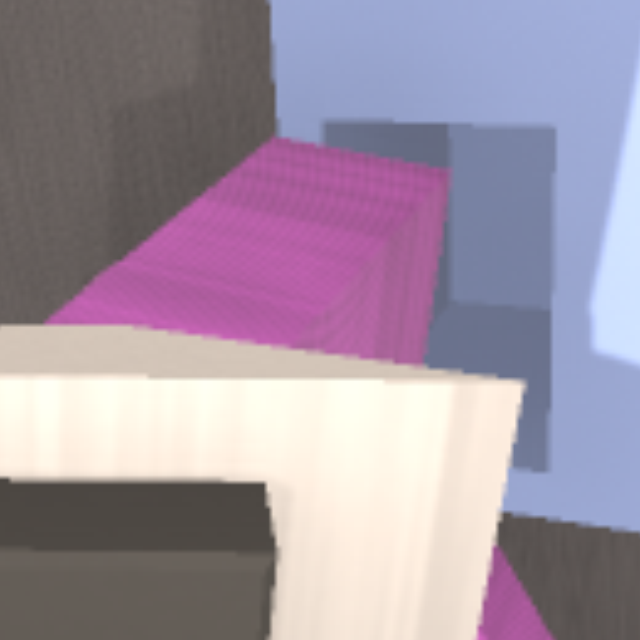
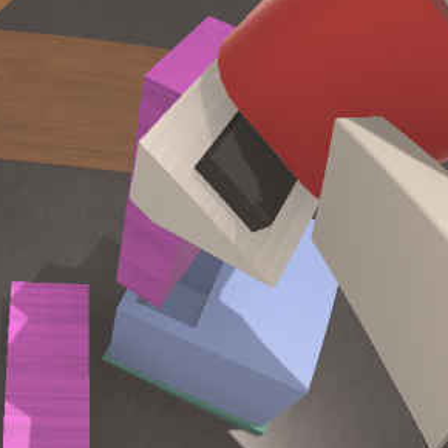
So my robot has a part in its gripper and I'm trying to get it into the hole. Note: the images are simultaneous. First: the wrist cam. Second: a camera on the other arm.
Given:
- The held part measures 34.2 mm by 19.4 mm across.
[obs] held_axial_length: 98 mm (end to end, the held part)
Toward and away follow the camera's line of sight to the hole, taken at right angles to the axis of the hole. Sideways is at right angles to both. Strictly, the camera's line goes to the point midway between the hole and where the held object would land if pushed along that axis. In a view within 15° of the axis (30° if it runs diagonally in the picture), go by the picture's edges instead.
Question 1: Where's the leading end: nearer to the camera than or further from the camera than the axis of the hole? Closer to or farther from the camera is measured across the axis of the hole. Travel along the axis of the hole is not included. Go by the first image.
further
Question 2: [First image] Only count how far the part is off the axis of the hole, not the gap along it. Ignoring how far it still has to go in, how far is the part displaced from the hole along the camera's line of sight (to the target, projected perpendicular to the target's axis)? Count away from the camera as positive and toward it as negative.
+6.5 mm
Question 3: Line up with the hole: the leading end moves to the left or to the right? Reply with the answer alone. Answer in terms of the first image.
right
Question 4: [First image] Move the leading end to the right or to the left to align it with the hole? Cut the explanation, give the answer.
right
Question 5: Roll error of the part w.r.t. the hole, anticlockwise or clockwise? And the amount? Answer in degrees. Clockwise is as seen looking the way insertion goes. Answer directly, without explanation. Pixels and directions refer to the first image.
clockwise, 9°
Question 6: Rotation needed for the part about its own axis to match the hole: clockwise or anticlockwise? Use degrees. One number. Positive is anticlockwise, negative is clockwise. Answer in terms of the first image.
+9
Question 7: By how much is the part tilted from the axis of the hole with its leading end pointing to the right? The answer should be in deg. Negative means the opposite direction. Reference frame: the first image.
0
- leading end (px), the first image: (344, 300)
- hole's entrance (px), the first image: (437, 299)
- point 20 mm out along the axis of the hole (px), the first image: (373, 379)
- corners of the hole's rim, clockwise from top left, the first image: (322, 119), (556, 126), (548, 473), (338, 444)
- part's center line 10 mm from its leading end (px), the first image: (310, 337)
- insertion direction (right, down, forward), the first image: [0.50, -0.47, 0.73]
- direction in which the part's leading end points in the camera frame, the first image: [0.50, -0.47, 0.73]
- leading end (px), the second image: (161, 262)
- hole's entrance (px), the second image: (184, 274)
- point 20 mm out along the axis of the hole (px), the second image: (194, 247)
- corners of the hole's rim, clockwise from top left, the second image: (174, 225), (228, 248), (194, 328), (135, 301)
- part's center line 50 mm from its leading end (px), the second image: (183, 181)
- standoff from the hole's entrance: 1.4 mm
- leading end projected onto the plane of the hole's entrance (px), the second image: (160, 264)
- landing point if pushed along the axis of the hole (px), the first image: (348, 295)
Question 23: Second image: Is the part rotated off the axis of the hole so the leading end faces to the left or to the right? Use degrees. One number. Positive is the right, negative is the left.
0
